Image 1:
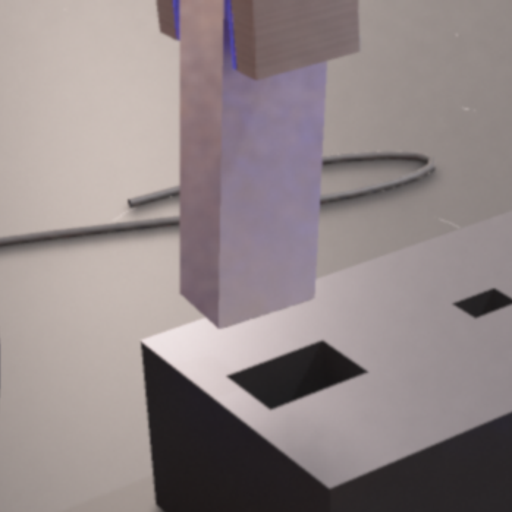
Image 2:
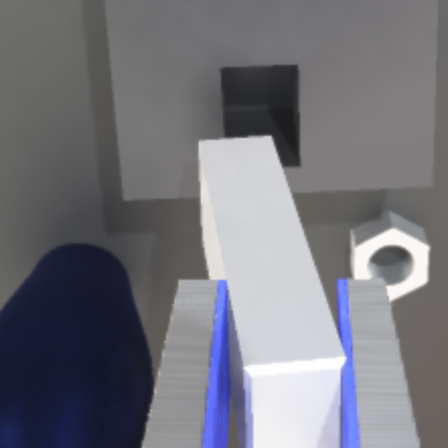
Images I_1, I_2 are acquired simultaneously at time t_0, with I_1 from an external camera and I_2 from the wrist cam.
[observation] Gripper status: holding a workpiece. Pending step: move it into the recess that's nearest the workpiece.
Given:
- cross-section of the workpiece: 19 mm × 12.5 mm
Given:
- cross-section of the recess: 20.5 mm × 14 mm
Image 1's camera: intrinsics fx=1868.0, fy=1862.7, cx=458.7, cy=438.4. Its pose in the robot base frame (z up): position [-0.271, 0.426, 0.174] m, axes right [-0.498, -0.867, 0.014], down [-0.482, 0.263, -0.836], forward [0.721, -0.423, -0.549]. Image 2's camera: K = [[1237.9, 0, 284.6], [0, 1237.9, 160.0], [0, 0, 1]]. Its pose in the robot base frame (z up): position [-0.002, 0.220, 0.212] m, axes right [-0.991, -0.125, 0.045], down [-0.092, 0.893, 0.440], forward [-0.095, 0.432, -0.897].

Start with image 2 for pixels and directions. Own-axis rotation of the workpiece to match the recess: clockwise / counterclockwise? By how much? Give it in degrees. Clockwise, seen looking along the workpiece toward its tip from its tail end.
1.0° counterclockwise
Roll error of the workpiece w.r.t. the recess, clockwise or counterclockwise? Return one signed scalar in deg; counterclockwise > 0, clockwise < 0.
-1.0
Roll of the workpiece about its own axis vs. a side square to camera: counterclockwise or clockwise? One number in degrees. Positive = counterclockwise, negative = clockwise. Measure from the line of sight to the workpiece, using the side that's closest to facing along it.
-10.9
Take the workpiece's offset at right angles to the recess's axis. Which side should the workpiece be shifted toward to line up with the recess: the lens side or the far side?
the lens side
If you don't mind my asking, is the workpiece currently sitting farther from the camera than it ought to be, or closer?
farther
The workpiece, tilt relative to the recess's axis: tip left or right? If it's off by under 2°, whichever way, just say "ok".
left
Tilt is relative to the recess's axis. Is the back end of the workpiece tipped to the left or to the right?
right
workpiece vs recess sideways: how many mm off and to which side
5.0 mm, left
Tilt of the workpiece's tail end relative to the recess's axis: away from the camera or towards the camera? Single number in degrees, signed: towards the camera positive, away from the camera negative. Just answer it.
1.0
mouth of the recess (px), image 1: [297, 374]
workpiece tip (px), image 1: [247, 299]
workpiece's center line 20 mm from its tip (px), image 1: [249, 196]
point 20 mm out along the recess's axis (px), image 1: [293, 272]
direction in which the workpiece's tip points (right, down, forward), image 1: [-0.09, 0.79, 0.60]
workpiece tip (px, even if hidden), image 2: [235, 186]
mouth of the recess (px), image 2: [261, 118]
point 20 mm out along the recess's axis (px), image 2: [264, 167]
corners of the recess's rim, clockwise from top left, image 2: [220, 67], [298, 64], [300, 166], [225, 170]
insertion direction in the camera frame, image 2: [-0.05, -0.44, 0.90]
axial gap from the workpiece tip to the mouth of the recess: 14.6 mm
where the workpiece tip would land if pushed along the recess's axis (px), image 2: [235, 150]
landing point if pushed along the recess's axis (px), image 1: [251, 373]
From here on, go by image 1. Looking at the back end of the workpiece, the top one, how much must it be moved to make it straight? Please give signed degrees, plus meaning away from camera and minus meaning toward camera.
+4.3°
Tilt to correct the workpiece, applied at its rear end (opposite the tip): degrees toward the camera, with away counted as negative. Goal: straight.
-4.3°
